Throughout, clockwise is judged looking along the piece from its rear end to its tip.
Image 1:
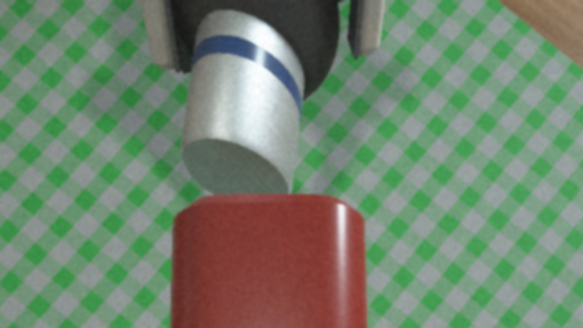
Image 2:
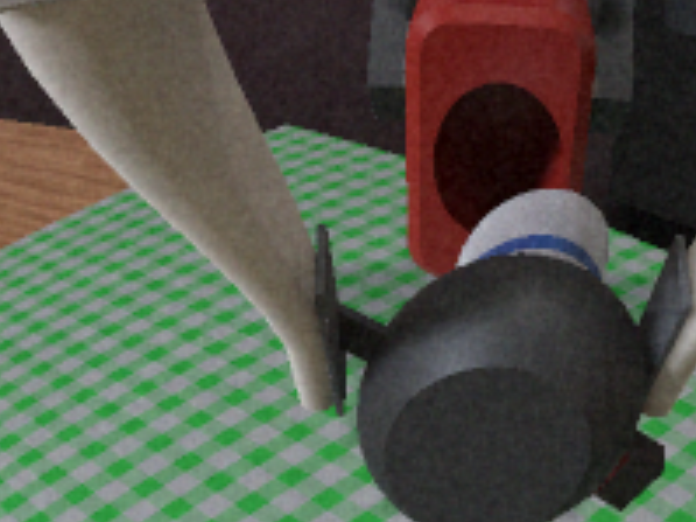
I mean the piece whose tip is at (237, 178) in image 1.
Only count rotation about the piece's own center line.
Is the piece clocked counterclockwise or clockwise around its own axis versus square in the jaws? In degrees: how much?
27.4 degrees clockwise
